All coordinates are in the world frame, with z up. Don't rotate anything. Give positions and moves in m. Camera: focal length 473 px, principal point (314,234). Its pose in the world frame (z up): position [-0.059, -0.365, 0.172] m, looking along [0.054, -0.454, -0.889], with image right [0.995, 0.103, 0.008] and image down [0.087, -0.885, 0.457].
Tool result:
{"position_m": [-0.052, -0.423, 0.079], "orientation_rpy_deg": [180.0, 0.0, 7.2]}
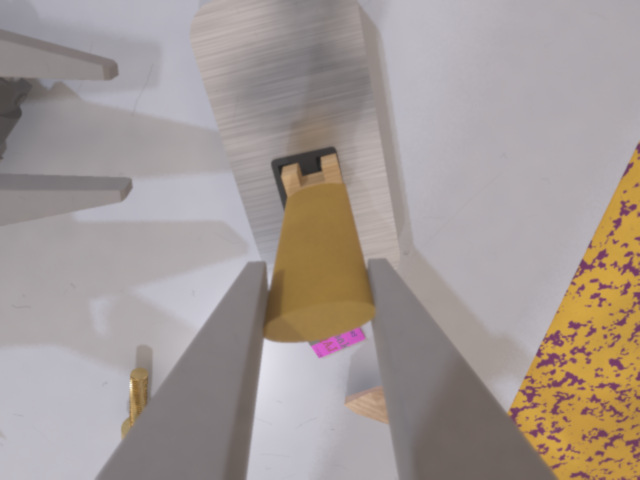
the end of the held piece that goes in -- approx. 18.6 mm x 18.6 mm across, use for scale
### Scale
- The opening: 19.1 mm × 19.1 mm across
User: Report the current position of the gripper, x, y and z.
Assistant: [-0.052, -0.423, 0.079]
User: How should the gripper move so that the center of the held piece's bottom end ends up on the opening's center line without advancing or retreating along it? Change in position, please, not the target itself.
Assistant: [-0.002, -0.001, 0.000]
